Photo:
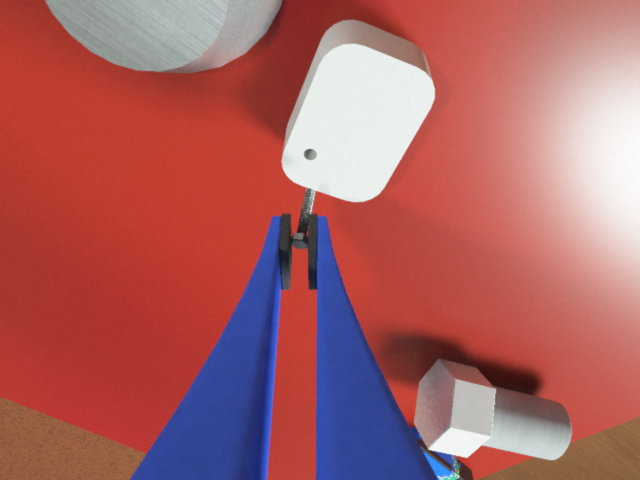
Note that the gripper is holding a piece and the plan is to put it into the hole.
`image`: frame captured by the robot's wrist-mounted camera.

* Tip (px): (310, 190)
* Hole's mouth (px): (310, 154)
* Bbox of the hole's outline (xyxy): [303, 148, 317, 160]
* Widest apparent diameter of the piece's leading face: 10 px
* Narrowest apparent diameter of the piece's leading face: 6 px
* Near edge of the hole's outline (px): (310, 148)
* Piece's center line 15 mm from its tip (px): (301, 233)
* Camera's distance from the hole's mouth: 16.1 cm
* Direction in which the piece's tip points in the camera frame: [0.16, -0.83, 0.53]

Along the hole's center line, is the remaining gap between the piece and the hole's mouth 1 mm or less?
No
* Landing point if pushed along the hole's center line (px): (311, 175)
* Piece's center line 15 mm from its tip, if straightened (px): (308, 224)
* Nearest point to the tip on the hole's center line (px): (309, 169)

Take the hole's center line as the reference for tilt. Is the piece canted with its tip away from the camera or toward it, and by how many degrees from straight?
Tip toward the camera, 16.0°

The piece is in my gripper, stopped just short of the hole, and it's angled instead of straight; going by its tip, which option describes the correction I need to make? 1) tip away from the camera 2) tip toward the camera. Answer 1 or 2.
1

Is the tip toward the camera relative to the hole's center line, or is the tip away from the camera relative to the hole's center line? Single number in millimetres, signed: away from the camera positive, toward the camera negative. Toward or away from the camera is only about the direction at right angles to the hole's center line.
7.6

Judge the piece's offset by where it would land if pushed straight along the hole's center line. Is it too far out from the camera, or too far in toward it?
Too far out from the camera, 7.6 mm.

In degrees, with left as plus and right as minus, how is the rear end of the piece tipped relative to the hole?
+6.0°

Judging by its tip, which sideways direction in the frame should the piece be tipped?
Left
